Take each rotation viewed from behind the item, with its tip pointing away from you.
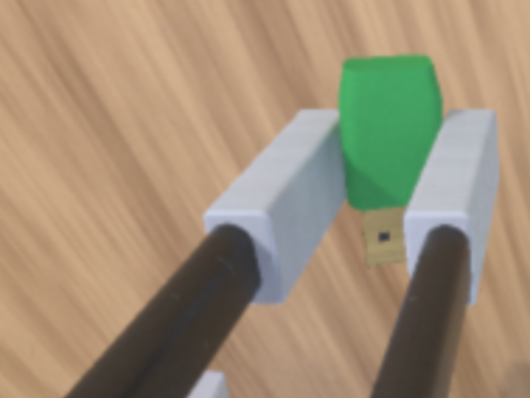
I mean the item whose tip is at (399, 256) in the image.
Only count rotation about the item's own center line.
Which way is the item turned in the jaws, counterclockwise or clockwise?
counterclockwise
